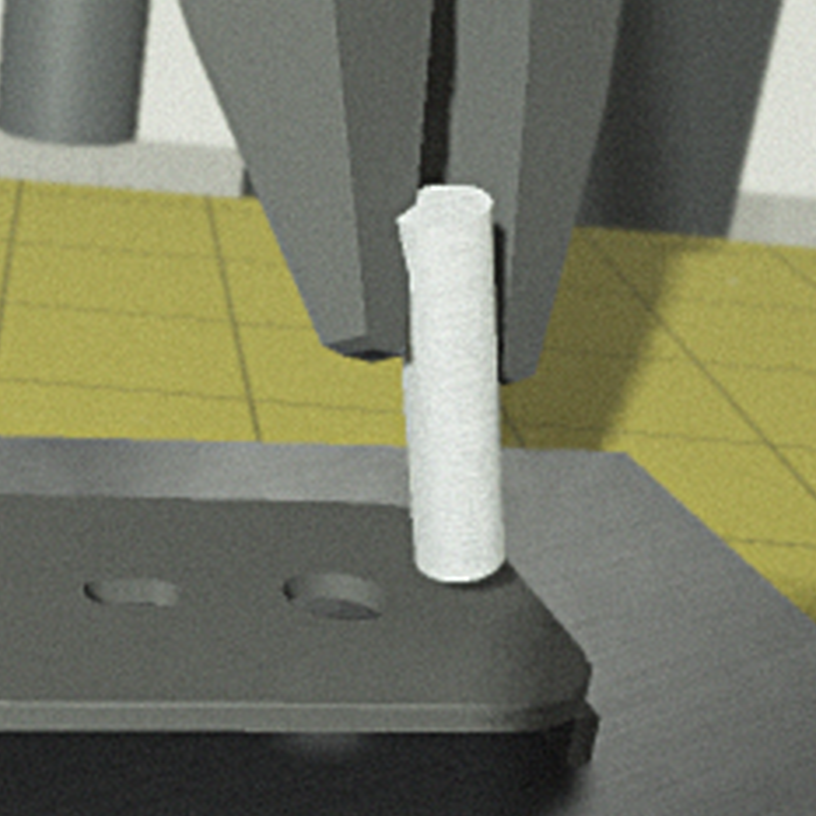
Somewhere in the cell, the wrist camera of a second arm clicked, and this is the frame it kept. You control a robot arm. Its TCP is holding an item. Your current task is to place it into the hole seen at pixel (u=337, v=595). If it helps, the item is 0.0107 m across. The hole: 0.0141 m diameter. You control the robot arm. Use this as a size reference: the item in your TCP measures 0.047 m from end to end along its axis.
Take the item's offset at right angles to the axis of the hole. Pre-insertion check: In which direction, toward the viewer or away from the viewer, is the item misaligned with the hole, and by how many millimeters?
Toward the viewer, 3 mm
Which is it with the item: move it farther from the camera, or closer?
Move it farther from the camera, 3 mm.
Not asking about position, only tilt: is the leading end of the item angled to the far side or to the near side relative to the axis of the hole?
far side
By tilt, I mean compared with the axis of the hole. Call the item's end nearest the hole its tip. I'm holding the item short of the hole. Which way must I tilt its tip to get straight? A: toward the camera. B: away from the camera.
A
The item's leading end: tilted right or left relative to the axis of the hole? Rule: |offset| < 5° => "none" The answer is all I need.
right
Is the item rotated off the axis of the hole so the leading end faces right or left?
right
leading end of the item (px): (459, 556)
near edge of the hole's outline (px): (332, 618)
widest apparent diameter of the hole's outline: 111 px
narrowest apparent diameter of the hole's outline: 45 px
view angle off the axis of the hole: 66°
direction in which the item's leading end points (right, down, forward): [0.17, 0.82, 0.55]
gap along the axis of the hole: 10 mm
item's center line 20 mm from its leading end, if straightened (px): (488, 402)
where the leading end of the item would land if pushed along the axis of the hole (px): (446, 625)
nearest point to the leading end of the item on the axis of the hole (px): (348, 527)
